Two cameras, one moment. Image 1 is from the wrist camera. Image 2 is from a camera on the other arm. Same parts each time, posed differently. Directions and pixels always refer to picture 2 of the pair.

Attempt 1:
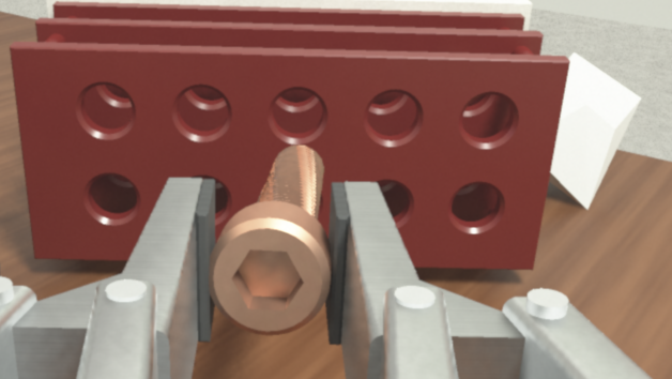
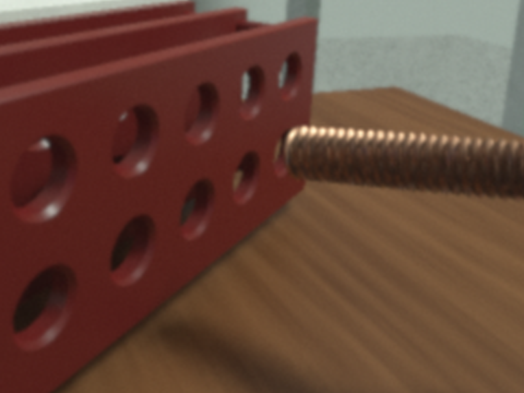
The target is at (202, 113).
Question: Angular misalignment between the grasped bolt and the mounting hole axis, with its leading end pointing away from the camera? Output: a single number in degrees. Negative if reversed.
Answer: +8
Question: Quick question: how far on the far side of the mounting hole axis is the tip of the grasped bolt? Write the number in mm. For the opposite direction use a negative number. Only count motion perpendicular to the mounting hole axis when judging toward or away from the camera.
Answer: +2
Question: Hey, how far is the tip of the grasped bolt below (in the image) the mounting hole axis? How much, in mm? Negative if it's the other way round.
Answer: +4

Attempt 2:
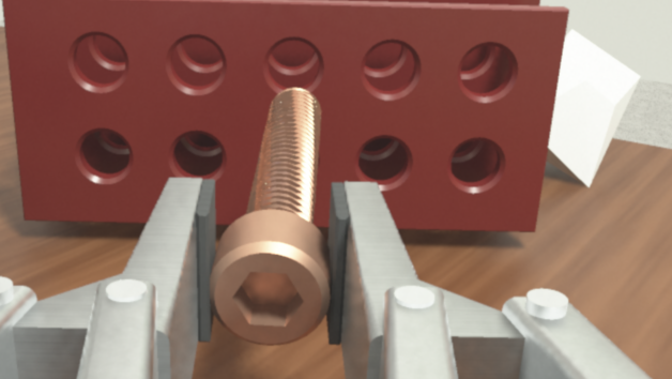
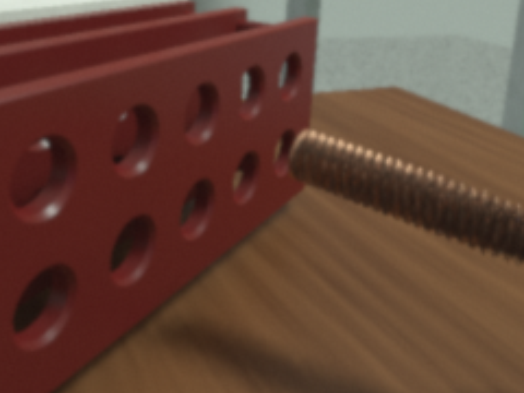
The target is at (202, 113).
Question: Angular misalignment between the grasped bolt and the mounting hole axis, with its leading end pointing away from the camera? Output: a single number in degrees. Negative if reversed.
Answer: +1
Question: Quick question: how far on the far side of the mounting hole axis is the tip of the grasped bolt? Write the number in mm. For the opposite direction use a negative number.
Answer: +2
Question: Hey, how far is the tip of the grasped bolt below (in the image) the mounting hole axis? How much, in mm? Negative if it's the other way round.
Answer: +4

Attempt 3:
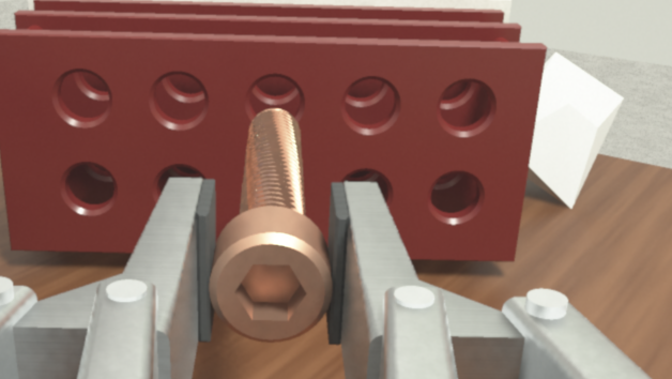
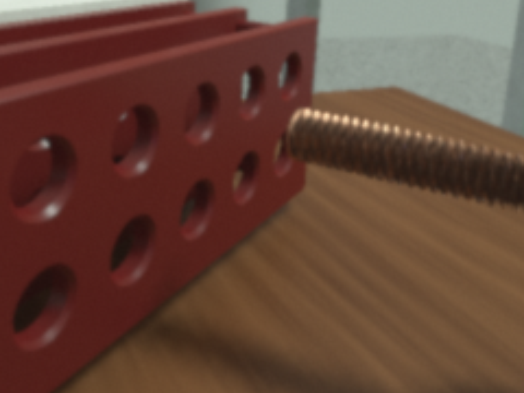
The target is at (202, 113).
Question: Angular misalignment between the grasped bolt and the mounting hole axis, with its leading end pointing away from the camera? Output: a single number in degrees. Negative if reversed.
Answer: 0
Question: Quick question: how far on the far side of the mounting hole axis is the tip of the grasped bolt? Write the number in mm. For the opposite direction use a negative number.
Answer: 0
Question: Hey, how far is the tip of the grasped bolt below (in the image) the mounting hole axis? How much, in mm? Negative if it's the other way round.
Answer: 0

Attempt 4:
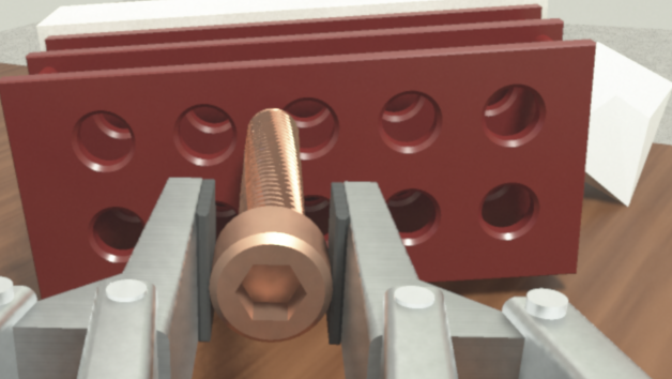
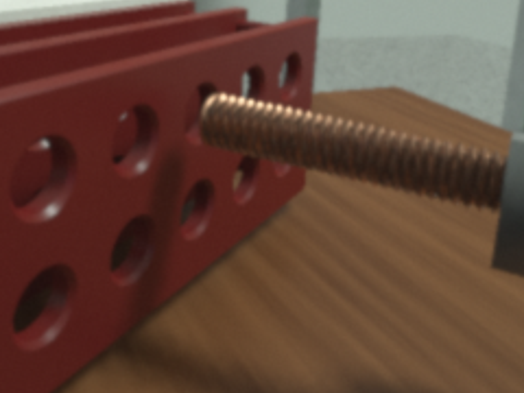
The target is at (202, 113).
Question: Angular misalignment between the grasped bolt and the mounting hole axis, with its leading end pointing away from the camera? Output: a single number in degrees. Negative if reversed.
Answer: 0
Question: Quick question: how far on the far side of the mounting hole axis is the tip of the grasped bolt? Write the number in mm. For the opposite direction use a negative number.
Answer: -8

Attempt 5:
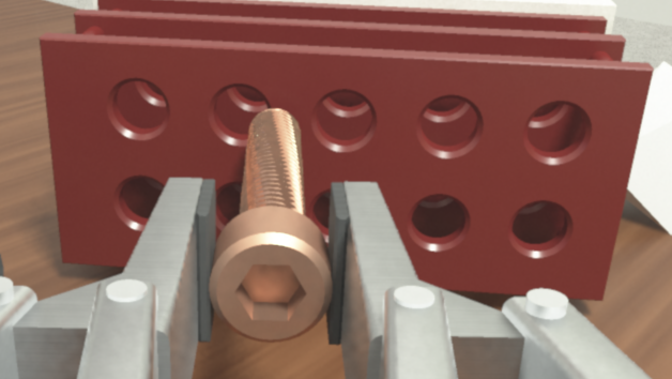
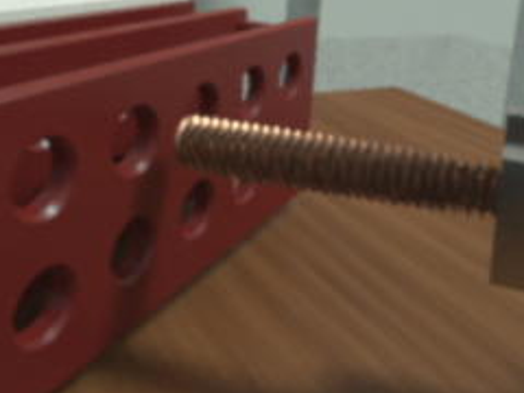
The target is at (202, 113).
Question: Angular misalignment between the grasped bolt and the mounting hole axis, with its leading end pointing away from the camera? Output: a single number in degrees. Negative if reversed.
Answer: -5
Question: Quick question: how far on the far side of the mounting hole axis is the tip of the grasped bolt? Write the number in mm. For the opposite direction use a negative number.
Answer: -14
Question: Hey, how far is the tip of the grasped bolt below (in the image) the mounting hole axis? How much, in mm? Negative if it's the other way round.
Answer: +7

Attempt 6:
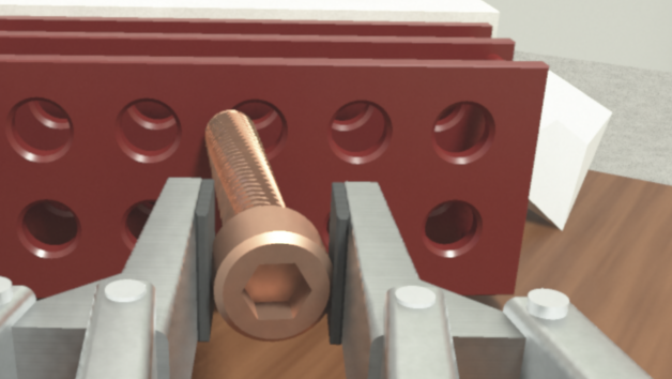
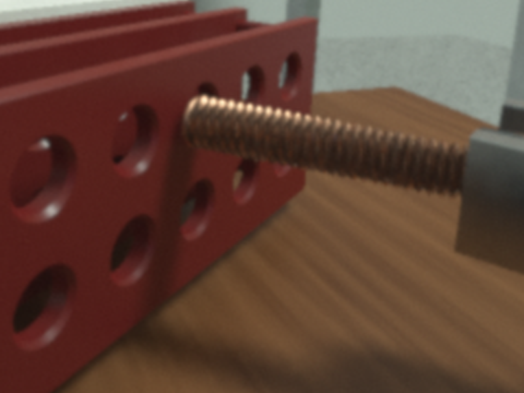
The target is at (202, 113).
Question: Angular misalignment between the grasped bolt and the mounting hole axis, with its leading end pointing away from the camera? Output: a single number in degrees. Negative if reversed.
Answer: -4
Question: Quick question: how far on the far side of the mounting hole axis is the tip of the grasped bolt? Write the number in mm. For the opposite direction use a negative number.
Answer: -5
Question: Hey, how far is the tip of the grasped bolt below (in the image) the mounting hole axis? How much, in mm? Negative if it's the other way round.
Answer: +2
